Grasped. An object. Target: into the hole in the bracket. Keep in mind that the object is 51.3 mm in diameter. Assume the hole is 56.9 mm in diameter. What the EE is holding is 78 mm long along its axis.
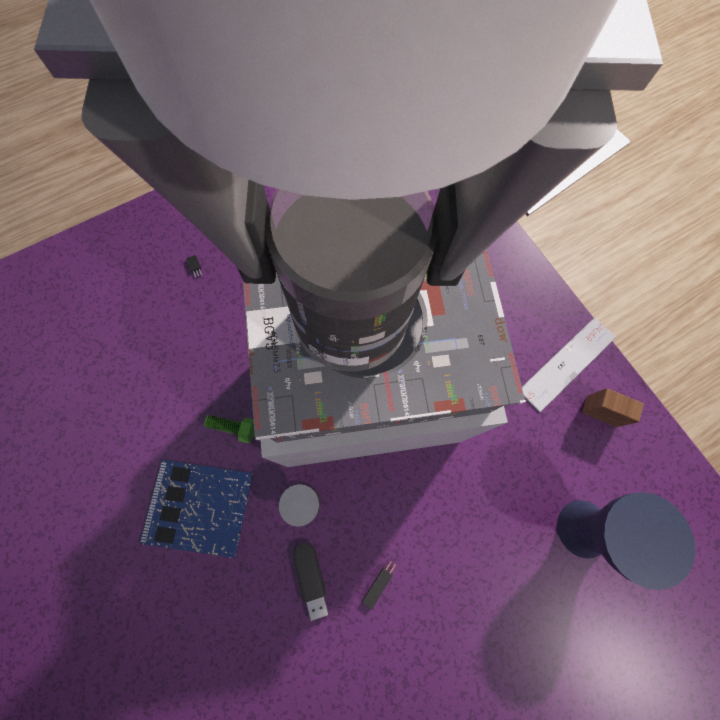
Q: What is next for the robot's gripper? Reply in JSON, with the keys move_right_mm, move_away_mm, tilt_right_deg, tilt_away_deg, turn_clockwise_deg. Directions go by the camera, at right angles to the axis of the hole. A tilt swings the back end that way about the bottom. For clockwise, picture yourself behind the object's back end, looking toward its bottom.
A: {"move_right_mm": 6.5, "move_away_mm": 4.6, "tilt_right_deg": 0, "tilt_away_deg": 0, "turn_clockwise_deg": 0}
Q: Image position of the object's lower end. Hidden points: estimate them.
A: (351, 319)
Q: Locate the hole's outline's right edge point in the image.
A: (423, 321)
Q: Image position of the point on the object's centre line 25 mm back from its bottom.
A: (351, 295)
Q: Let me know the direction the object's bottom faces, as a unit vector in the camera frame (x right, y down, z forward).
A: [-0.02, 0.29, 0.96]
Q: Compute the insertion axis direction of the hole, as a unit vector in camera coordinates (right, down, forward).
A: [-0.03, 0.28, 0.96]
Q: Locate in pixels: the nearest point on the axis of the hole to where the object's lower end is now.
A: (365, 310)
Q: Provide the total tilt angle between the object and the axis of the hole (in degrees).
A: 0°
